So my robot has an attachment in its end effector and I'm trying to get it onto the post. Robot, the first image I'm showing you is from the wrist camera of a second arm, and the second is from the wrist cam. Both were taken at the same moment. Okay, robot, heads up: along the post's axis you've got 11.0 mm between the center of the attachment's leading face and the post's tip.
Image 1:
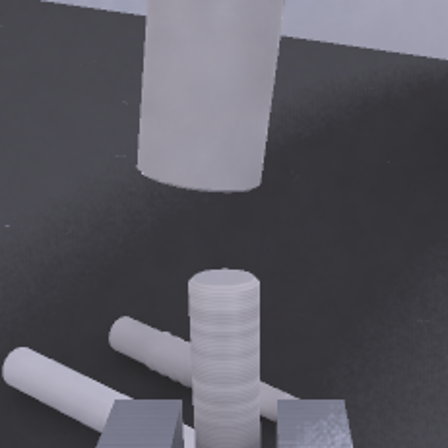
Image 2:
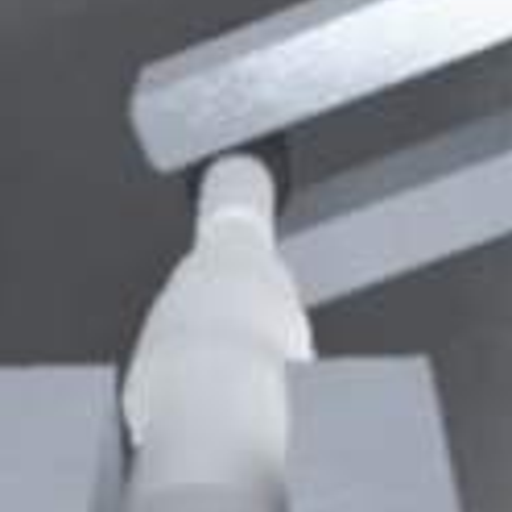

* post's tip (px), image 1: (223, 276)
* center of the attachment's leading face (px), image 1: (199, 176)
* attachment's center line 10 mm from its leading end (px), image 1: (208, 79)
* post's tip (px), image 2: (234, 248)
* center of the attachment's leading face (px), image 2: (231, 306)
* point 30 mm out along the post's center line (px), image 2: (230, 344)
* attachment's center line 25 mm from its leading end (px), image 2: (225, 356)
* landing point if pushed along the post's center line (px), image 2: (233, 273)
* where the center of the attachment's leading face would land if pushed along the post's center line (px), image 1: (202, 274)
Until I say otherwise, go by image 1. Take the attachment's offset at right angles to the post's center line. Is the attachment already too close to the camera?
No
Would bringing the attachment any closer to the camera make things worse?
No
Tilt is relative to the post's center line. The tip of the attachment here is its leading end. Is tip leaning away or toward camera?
away
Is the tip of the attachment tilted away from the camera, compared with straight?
Yes
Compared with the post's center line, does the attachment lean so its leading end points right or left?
left
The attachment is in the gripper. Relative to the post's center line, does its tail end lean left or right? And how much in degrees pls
8 deg right
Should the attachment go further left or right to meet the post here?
right
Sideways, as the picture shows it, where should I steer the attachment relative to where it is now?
Further right
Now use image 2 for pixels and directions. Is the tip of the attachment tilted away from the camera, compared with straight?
Yes
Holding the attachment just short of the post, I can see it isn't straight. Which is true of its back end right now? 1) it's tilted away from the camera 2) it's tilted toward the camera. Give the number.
2
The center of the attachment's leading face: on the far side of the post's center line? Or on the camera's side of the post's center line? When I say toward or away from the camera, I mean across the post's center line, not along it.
far side
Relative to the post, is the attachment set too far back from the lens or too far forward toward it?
Too far back from the lens, 2.8 mm.
